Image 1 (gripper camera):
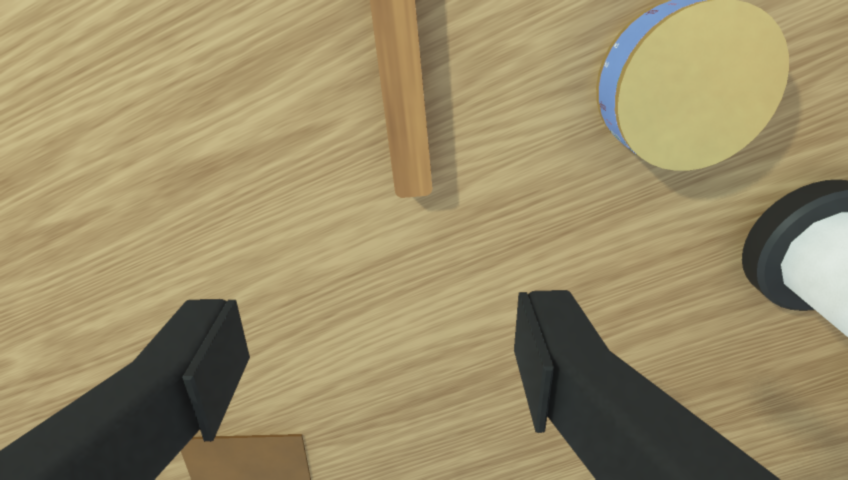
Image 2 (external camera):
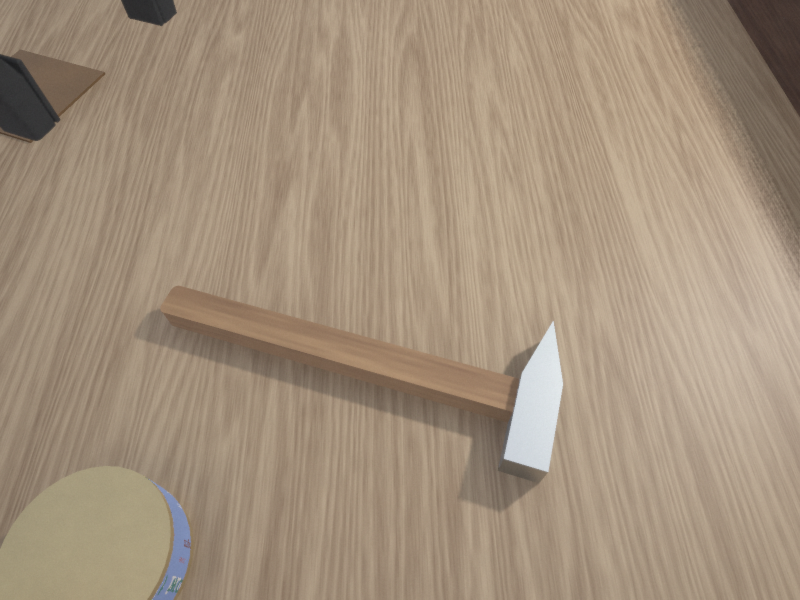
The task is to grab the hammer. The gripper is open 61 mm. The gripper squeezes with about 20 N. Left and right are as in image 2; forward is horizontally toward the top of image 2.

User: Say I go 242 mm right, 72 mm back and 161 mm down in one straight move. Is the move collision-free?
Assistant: Yes.
